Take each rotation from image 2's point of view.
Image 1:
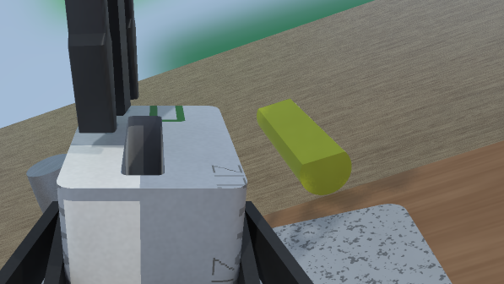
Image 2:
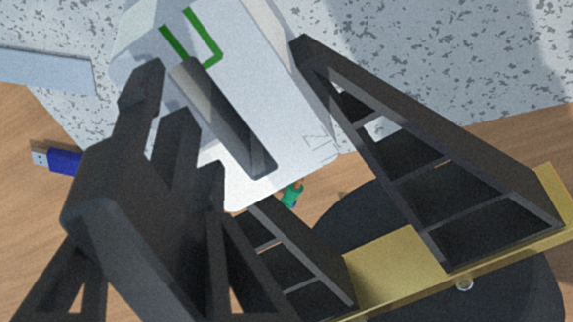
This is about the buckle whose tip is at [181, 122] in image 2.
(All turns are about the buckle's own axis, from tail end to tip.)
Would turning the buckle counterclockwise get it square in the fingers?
no
